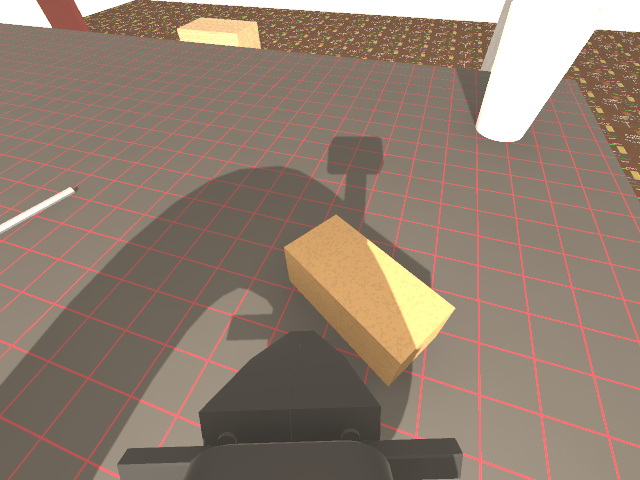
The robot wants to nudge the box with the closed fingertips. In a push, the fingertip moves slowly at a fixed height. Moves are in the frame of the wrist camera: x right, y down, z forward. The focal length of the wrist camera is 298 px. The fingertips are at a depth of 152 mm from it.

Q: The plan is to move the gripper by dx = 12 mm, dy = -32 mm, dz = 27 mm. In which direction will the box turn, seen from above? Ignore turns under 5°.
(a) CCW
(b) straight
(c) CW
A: c
